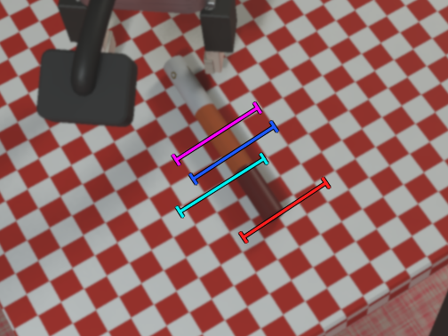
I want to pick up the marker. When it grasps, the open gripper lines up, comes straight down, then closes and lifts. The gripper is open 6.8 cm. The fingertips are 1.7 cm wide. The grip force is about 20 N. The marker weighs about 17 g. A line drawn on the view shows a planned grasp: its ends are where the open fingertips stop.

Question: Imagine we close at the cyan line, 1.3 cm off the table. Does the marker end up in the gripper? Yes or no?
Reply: No
